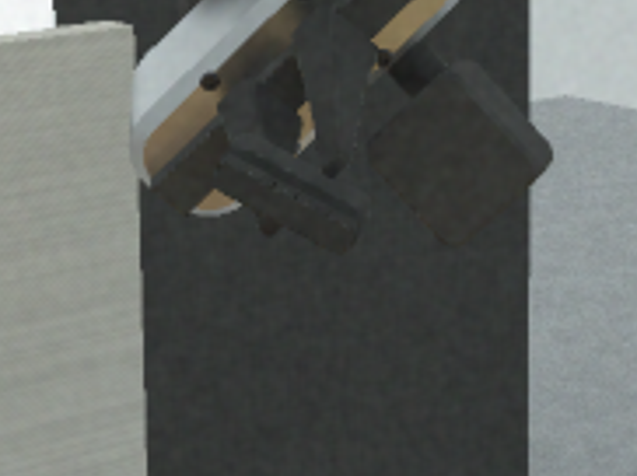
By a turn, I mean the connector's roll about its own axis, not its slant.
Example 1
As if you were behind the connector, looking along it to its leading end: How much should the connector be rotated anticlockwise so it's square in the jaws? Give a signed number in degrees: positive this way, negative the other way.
+18

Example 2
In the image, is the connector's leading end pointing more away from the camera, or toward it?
Toward

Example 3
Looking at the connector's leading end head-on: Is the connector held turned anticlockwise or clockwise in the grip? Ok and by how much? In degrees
18° anticlockwise
